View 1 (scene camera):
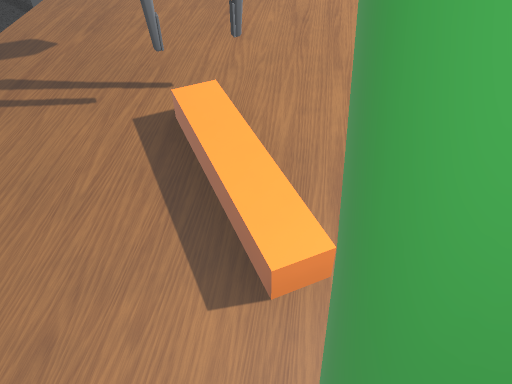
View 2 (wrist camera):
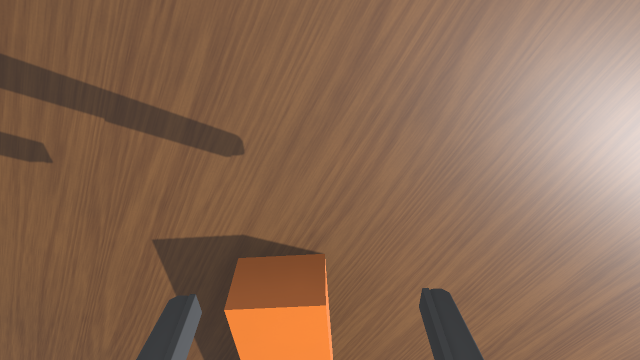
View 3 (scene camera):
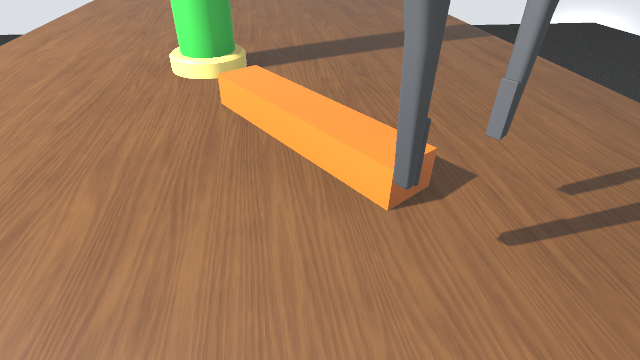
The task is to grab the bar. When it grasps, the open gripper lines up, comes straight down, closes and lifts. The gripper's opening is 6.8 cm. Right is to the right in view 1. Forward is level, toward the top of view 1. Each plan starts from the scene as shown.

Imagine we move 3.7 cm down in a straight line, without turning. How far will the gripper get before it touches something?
All the way

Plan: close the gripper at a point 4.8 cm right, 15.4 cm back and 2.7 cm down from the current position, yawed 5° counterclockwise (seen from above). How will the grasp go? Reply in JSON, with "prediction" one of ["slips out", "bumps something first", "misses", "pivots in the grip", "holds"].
{"prediction": "holds"}

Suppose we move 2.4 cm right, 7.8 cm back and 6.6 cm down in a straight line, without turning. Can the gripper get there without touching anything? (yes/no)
no

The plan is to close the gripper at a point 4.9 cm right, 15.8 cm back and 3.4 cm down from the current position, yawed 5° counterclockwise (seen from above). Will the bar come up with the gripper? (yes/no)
yes

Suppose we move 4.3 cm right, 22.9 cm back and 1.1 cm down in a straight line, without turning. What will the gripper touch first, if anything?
Nothing

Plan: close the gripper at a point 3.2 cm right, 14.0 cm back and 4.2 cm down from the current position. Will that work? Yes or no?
Yes

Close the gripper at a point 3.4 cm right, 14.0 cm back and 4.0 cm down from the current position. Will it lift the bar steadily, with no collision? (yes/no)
yes

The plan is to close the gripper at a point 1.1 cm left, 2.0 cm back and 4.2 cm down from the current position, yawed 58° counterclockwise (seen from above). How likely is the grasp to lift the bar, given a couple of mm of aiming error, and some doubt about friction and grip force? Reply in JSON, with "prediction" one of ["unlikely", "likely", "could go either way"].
{"prediction": "unlikely"}
